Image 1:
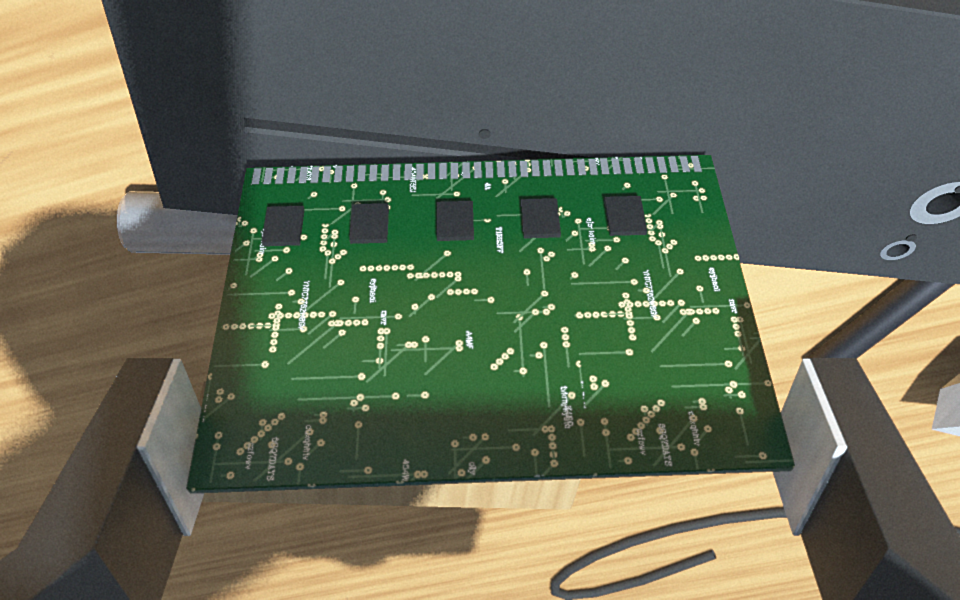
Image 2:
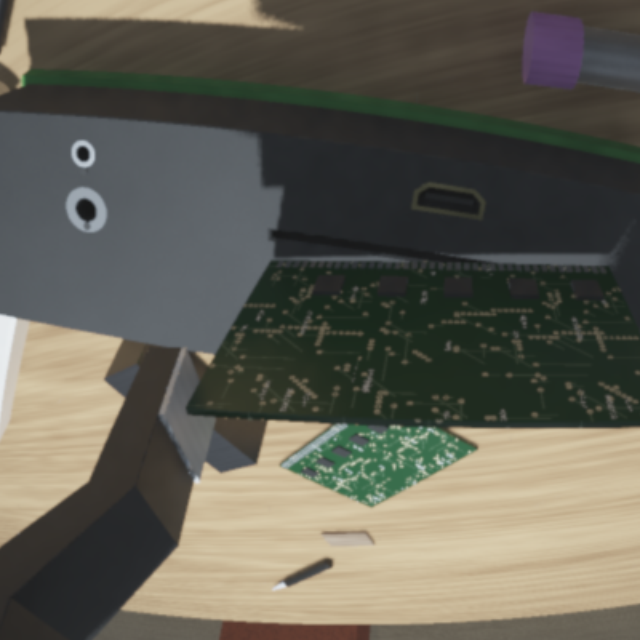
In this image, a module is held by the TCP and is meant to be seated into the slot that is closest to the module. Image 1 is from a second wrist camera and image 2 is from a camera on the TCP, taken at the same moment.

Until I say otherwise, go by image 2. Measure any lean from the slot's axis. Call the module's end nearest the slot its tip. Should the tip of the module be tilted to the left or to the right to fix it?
The tip should be tilted to the left.
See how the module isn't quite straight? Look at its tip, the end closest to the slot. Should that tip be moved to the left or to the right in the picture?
Left
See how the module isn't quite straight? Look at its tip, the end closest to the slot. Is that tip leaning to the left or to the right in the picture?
Right
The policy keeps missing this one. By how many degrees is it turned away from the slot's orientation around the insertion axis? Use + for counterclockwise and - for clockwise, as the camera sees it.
9°
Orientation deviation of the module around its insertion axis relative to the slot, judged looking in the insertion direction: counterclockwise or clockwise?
counterclockwise
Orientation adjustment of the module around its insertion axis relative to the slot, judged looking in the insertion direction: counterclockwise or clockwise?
clockwise
